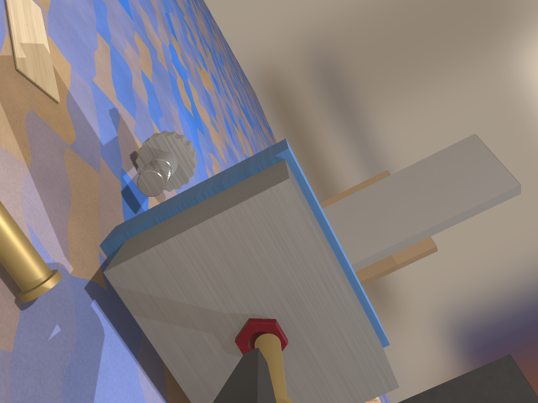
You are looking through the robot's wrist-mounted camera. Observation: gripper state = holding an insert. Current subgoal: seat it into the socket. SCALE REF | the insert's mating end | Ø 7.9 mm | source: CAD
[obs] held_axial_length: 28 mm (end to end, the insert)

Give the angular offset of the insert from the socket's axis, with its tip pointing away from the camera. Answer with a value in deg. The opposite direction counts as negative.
-4
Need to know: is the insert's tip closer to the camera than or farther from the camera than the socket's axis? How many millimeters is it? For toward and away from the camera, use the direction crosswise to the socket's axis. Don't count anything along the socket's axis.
closer, 1.1 mm
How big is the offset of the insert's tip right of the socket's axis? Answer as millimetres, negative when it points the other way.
1.9
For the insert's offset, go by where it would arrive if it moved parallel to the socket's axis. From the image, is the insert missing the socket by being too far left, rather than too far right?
No
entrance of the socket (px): (261, 343)
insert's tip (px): (267, 344)
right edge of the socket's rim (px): (275, 343)
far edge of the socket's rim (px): (261, 355)
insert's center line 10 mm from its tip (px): (269, 366)
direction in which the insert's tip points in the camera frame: [-0.05, -0.34, 0.94]
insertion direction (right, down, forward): [-0.01, -0.29, 0.96]
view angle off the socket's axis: 32 degrees
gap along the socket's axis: 2.4 mm
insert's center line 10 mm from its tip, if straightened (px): (268, 364)
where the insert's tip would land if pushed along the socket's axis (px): (267, 340)
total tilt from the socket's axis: 4 degrees
